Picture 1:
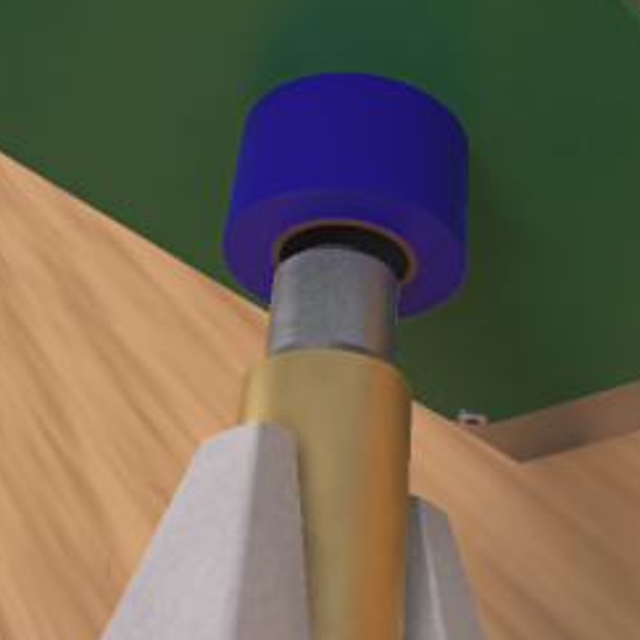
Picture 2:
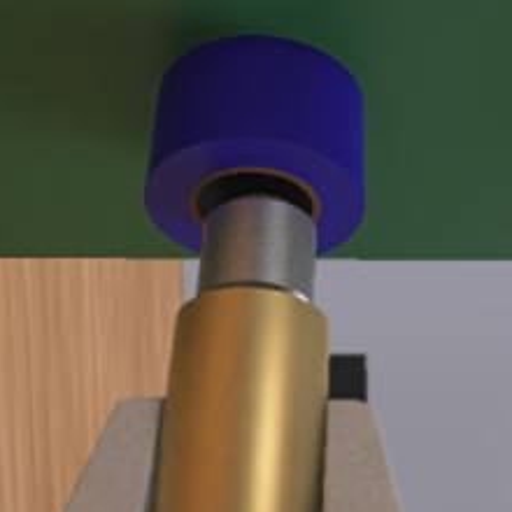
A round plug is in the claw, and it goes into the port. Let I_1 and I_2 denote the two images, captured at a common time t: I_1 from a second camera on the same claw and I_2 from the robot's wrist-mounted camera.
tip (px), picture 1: (337, 268)
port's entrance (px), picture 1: (344, 261)
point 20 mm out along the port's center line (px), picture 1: (325, 437)
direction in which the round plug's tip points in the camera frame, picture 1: [0.02, -0.81, 0.58]
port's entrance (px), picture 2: (254, 206)
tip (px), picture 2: (261, 216)
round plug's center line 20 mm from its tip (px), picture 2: (248, 378)
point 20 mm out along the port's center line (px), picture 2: (243, 364)
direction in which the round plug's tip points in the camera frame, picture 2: [0.02, -0.81, 0.58]
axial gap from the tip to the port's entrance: 1.3 mm
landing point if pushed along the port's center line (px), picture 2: (262, 206)
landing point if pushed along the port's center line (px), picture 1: (339, 257)
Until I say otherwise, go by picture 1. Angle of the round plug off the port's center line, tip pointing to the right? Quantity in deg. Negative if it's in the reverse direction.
-1
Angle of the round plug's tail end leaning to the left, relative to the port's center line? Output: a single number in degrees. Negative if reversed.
-1
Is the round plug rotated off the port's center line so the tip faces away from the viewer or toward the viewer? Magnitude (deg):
0°
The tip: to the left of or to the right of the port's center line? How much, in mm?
0.6 mm left
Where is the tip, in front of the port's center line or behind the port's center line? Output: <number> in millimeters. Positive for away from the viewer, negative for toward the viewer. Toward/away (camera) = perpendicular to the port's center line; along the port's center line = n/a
-0.6
